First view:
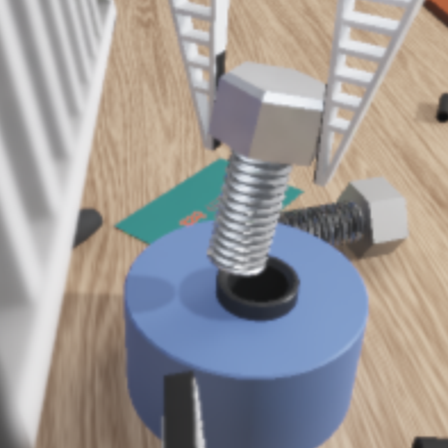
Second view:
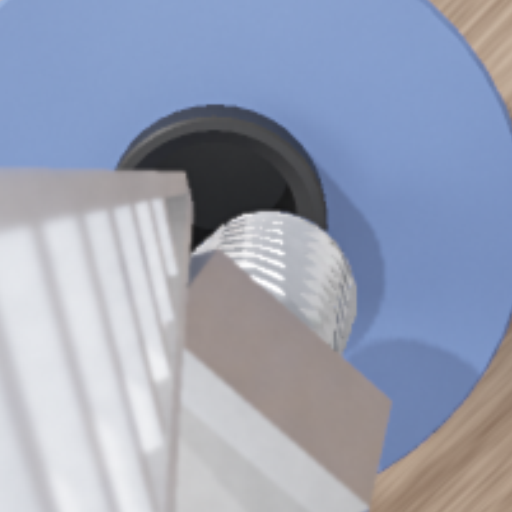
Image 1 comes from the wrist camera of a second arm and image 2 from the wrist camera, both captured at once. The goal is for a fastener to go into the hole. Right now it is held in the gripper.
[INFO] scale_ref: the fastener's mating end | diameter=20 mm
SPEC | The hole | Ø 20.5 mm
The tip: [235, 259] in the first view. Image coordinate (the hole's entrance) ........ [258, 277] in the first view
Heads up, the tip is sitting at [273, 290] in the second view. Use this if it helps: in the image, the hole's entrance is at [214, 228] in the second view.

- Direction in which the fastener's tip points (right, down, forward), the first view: [-0.21, 0.88, 0.44]
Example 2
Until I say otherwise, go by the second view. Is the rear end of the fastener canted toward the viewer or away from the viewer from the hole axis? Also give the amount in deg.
Toward, 3 deg
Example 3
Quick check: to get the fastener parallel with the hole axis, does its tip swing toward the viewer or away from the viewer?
Toward
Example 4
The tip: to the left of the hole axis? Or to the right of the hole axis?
Right
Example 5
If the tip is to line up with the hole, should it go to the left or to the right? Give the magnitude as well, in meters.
Left, 0.0072 m
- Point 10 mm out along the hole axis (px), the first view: [260, 253]
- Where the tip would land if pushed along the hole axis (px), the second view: [272, 262]
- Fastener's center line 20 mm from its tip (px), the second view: [237, 354]
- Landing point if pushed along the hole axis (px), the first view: [233, 281]
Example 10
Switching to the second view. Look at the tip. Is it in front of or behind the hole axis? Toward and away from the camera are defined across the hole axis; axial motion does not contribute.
Behind
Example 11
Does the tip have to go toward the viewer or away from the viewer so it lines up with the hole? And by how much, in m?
Toward, 0.0044 m
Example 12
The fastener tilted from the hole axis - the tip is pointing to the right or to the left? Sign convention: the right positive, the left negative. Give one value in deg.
12
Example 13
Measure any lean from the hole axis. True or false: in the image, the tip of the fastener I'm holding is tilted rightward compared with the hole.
True
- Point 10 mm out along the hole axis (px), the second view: [211, 256]
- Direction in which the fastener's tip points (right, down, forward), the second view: [0.14, -0.39, 0.91]
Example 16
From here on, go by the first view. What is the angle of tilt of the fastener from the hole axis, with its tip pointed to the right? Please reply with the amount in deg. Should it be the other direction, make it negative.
-9
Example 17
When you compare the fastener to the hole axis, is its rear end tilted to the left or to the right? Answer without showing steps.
Right
